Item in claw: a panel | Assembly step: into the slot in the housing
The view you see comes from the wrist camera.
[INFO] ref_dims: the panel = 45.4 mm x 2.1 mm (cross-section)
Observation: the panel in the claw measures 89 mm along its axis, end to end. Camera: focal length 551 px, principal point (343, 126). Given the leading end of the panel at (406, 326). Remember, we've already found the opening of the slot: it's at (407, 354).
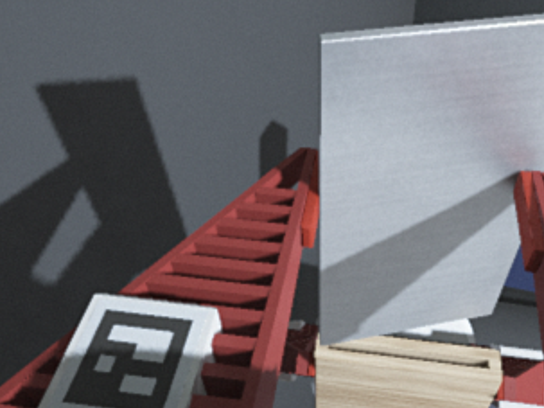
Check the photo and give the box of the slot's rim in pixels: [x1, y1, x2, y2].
[327, 340, 489, 369]
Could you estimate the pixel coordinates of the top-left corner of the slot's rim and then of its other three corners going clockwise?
(328, 340), (489, 359), (489, 369), (327, 348)
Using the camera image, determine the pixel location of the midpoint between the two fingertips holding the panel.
(420, 170)
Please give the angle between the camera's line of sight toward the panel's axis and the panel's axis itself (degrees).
29
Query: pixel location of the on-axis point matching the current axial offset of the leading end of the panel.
(416, 318)
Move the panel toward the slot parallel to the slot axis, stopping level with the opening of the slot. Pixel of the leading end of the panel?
(399, 362)
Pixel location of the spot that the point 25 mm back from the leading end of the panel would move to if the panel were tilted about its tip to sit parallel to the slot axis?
(418, 271)
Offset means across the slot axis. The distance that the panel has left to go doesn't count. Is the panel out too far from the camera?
No
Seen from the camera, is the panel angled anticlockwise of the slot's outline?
Yes
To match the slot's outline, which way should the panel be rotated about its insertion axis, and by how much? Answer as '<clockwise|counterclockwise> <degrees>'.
clockwise 18
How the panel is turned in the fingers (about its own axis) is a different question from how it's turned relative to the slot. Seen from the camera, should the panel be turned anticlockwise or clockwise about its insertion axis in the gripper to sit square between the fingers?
Clockwise
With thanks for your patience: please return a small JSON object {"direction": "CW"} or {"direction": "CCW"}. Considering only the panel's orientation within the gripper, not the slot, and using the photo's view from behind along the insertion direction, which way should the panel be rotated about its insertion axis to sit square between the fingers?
{"direction": "CW"}
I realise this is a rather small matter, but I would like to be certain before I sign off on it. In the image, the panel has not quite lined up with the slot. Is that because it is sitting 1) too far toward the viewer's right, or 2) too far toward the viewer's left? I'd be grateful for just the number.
2
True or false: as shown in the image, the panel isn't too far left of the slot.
False
